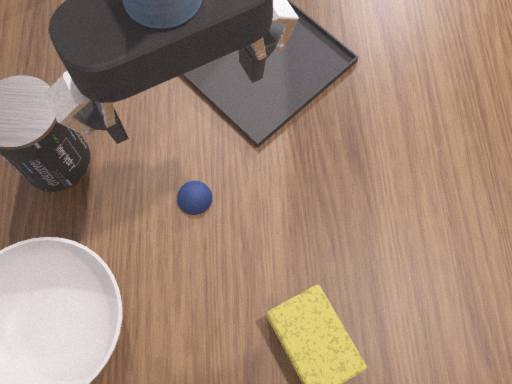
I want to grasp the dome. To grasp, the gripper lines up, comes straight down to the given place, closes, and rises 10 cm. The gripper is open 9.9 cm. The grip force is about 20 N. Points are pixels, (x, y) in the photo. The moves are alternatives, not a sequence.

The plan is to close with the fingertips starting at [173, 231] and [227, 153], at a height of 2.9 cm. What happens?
The fingers miss it, and close on air.

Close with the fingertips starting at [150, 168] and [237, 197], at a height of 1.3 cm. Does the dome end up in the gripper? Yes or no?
No
